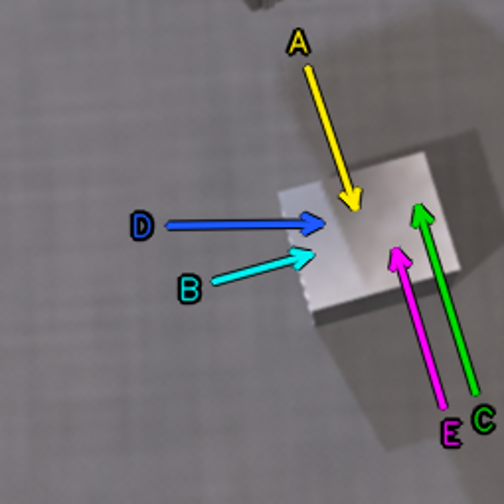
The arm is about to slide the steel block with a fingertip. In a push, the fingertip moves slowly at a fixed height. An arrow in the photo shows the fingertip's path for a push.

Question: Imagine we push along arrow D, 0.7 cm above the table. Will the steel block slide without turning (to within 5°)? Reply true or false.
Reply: false
